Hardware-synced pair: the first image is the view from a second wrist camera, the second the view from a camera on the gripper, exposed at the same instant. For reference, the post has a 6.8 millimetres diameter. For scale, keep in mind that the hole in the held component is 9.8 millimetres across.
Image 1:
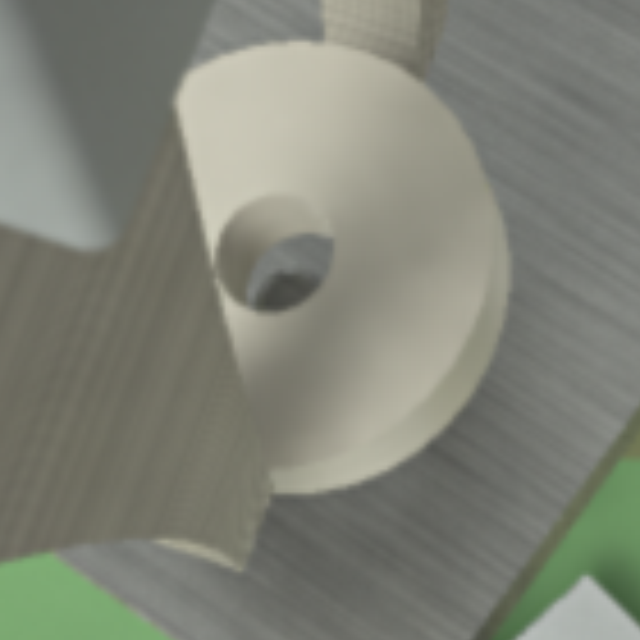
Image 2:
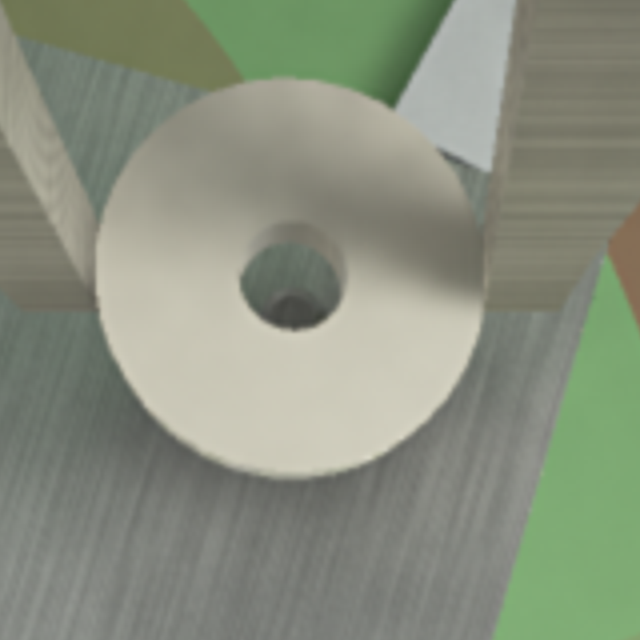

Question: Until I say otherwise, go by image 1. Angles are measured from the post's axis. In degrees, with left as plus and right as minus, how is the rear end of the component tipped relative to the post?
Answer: +8°

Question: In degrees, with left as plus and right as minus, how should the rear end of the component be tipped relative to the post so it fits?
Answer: -8°

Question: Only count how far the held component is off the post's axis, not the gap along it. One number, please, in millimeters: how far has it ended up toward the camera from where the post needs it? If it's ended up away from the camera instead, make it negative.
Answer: +1 mm

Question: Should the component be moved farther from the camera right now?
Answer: Yes

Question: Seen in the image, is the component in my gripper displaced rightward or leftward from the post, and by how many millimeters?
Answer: Rightward, 1 mm

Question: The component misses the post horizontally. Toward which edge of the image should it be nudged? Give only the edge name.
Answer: left
